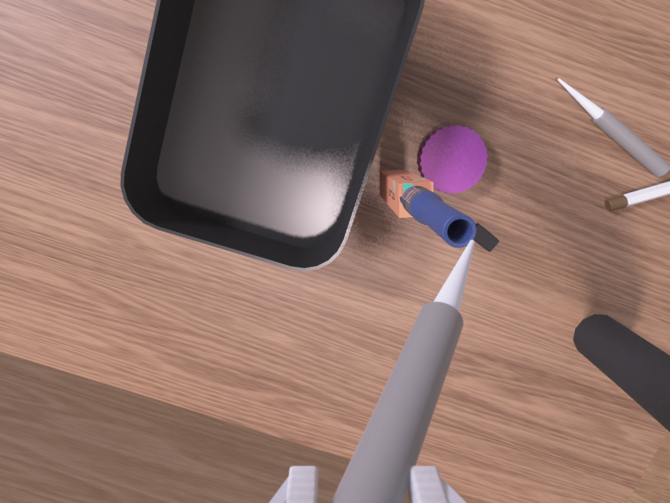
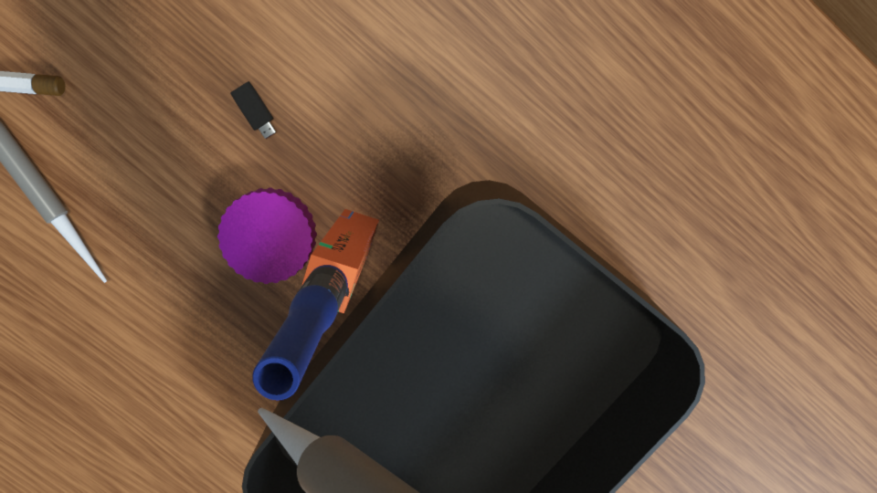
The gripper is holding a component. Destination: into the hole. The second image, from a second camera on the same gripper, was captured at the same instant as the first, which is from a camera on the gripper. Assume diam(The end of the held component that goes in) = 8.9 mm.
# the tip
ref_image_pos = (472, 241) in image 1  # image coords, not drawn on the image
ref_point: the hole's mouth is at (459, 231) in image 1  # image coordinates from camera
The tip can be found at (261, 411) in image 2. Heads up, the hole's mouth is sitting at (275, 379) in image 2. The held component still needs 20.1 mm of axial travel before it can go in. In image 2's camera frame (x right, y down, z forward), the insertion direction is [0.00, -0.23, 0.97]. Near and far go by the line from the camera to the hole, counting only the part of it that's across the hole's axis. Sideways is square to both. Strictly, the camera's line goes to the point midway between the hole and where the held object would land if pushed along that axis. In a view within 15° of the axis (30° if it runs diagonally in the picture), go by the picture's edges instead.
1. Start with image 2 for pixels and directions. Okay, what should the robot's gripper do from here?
Swing the component's rear end 22° to the left and 24° away from the viewer, pivoting on its tip. Move the component 0.8 mm to the left. Then push it straight in.
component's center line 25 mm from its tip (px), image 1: (457, 279)
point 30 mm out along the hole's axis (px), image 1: (483, 248)
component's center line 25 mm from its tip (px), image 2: (293, 437)
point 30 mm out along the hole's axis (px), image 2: (248, 428)
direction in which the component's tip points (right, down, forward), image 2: [-0.52, -0.05, 0.85]
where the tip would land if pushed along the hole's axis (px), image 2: (278, 379)
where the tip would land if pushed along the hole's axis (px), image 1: (457, 231)
